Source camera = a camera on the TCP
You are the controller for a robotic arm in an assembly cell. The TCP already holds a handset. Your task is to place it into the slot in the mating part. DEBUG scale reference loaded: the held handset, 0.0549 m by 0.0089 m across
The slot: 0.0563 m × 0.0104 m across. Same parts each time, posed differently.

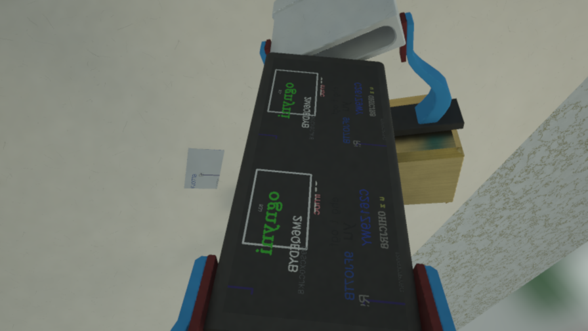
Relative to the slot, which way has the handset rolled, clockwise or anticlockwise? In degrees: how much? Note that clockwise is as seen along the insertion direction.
31 deg clockwise

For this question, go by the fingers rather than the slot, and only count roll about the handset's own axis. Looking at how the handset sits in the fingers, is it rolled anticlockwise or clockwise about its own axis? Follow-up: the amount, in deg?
2 deg clockwise

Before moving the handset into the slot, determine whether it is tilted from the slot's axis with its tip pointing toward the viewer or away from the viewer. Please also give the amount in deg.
5 deg away

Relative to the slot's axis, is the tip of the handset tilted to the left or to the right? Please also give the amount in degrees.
2 deg right

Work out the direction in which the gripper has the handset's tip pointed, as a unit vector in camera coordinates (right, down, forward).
[0.08, -0.79, 0.60]

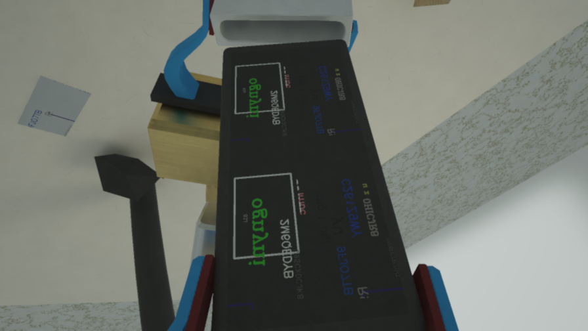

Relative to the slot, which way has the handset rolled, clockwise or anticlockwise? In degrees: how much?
0 deg

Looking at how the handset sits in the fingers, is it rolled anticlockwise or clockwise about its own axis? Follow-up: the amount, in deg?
1 deg anticlockwise

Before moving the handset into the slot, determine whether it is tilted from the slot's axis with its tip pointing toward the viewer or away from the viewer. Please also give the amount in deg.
1 deg away

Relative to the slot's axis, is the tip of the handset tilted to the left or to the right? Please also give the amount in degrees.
8 deg left

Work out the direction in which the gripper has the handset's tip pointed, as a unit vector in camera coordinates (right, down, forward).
[-0.09, -0.84, 0.54]

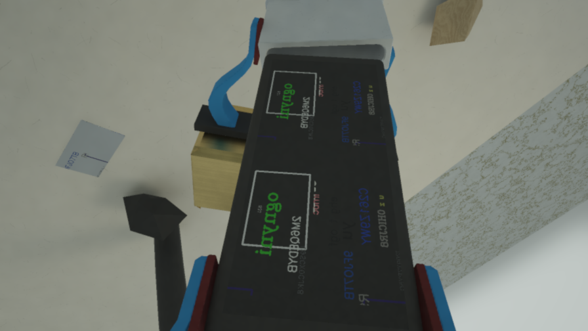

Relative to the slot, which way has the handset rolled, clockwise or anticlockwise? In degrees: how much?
5 deg clockwise

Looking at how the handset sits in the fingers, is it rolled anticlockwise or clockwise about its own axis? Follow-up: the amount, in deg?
0 deg

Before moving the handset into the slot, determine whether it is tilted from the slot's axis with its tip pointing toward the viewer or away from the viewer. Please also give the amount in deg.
3 deg toward

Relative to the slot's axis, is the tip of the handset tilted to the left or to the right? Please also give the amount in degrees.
2 deg right

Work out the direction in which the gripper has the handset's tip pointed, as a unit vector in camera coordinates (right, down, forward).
[0.08, -0.80, 0.60]

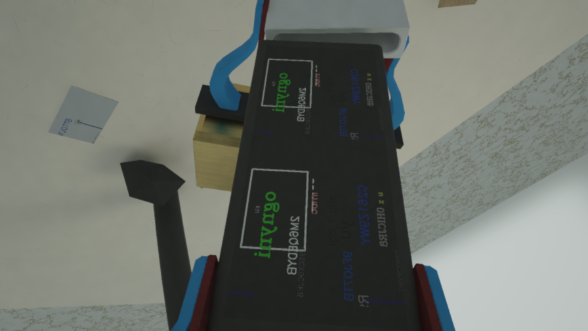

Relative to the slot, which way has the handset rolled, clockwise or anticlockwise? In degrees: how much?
3 deg clockwise

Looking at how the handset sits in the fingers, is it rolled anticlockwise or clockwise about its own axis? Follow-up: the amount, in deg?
0 deg

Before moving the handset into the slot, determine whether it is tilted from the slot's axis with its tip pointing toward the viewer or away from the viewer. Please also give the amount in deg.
0 deg

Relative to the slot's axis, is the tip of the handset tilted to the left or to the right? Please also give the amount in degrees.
1 deg right

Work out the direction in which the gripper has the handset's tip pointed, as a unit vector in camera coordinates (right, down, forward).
[0.06, -0.84, 0.54]

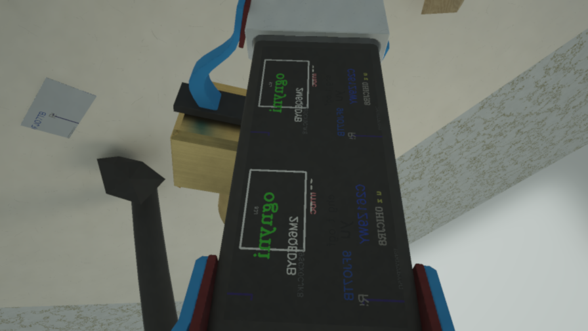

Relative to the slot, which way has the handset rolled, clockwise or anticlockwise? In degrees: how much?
0 deg

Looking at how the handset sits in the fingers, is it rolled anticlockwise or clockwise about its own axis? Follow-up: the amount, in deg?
0 deg

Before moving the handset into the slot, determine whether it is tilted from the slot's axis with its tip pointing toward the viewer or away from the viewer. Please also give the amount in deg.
0 deg

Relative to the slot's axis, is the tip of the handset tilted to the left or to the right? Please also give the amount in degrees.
0 deg

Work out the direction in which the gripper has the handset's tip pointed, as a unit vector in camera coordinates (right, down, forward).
[0.04, -0.84, 0.54]

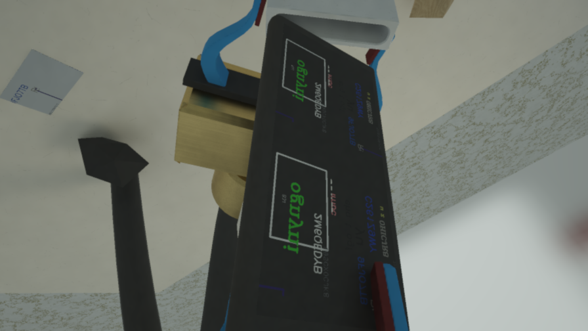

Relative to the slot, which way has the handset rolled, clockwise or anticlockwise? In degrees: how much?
25 deg clockwise

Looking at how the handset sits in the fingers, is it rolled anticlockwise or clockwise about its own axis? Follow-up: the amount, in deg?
31 deg clockwise

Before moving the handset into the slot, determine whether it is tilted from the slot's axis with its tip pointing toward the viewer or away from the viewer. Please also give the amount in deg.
0 deg

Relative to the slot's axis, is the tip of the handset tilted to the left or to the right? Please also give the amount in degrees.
0 deg

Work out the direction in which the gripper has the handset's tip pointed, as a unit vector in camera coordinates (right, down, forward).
[0.04, -0.84, 0.54]

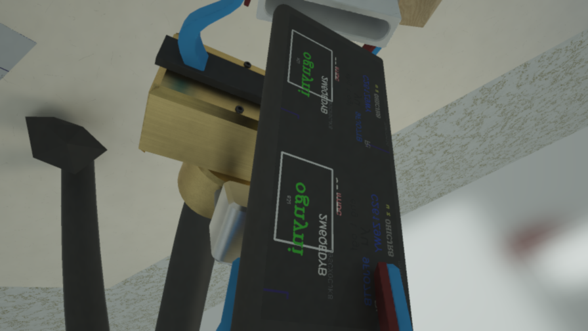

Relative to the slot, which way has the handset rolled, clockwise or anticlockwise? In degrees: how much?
18 deg clockwise

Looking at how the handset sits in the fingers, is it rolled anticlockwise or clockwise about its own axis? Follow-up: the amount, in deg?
30 deg clockwise

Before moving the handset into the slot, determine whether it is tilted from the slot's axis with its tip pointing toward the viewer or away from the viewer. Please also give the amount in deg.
3 deg toward

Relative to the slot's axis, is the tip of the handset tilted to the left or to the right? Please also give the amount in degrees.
1 deg right

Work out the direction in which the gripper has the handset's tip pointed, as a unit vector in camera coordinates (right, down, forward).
[0.06, -0.87, 0.49]

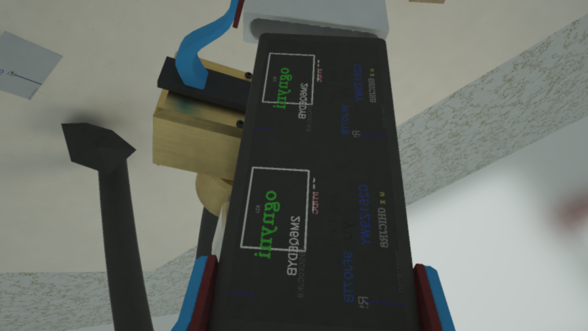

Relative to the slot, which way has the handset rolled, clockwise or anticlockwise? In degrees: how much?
6 deg anticlockwise

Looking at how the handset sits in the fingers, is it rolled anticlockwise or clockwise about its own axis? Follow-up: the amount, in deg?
0 deg

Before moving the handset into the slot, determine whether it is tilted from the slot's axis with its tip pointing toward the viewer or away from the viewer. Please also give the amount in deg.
2 deg away

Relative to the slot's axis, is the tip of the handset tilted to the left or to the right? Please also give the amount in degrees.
1 deg right

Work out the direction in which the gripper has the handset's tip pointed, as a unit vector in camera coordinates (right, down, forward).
[0.06, -0.86, 0.50]
